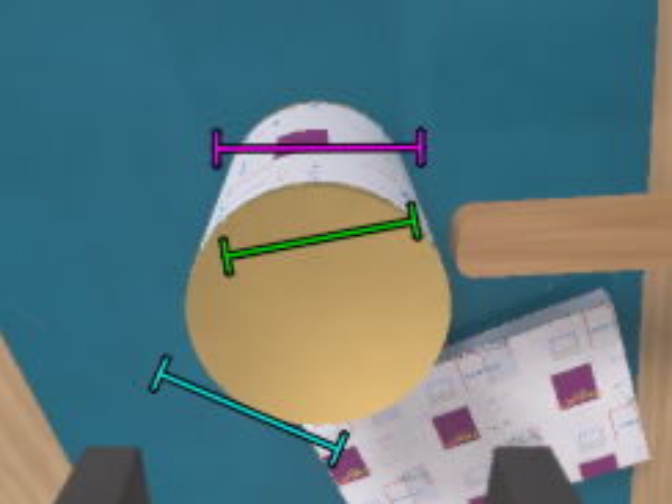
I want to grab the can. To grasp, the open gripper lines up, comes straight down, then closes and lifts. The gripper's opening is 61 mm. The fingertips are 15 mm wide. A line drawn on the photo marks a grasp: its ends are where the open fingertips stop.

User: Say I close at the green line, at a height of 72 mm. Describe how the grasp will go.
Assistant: A finger hits the can on the way in.
